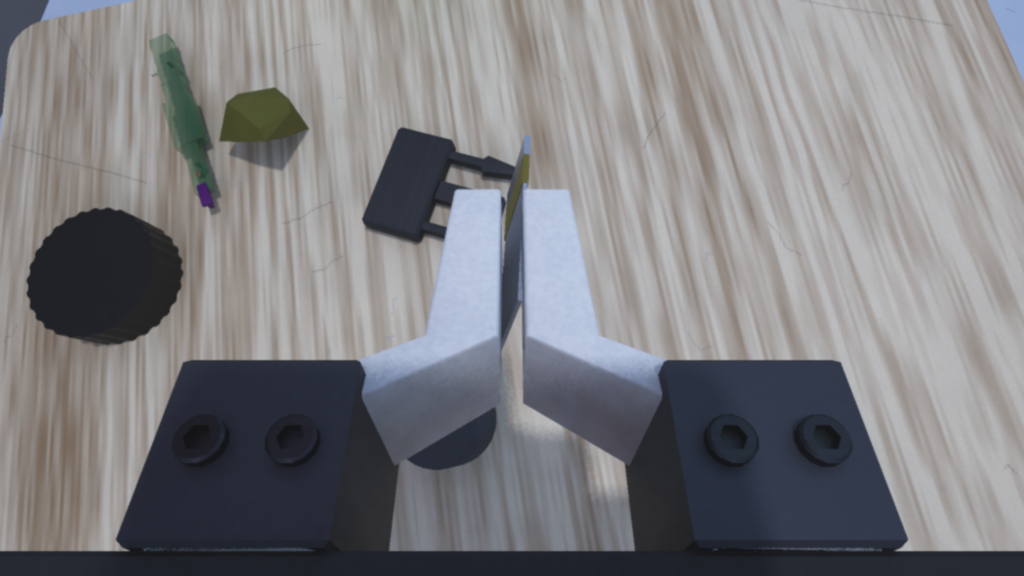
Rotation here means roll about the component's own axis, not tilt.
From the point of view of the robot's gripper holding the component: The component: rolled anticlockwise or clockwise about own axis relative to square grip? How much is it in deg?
12° clockwise
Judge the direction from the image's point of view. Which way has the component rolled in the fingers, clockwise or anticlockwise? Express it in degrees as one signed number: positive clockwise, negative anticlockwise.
12
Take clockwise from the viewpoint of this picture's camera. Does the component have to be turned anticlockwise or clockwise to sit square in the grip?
anticlockwise
